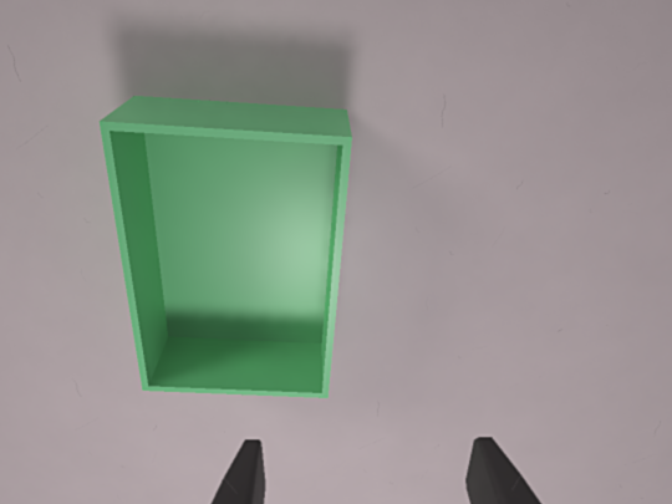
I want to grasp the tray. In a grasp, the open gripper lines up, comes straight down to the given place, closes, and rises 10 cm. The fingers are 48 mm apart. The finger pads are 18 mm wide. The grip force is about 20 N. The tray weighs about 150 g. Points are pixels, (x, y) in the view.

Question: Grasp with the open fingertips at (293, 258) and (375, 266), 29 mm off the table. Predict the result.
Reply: It's held firmly, and lifts cleanly.
